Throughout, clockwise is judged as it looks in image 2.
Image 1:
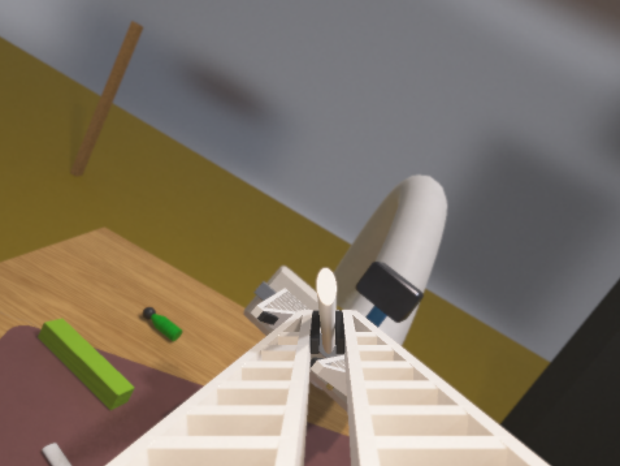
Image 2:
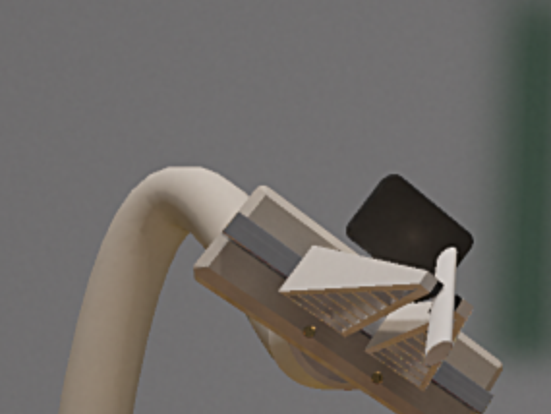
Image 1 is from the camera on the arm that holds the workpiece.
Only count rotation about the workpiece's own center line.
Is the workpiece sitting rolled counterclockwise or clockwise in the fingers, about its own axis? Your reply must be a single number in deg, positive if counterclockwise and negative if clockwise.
-4
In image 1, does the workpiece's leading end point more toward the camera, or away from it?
Away
